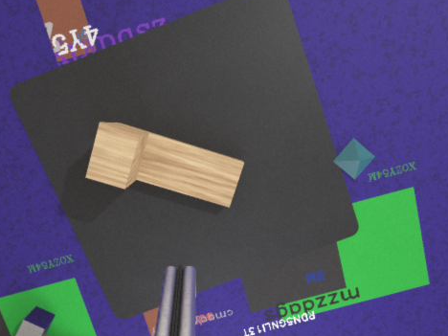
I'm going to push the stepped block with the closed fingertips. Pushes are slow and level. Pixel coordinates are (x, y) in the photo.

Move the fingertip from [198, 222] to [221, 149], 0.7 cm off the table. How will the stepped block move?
It slides, and turns counterclockwise by about 35° (seen from above).
